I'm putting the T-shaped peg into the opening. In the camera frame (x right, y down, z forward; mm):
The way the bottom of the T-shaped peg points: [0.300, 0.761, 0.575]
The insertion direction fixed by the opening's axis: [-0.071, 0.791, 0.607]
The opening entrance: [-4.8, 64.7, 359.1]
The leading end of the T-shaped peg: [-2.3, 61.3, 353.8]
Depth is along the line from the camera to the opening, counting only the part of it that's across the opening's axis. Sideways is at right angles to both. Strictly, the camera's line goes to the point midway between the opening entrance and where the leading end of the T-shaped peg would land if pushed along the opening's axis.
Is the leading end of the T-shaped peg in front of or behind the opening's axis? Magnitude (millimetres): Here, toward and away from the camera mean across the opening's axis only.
2 mm in front
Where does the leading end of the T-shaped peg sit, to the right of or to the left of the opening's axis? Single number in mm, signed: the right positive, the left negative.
2
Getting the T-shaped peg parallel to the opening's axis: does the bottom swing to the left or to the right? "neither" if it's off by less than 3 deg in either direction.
left
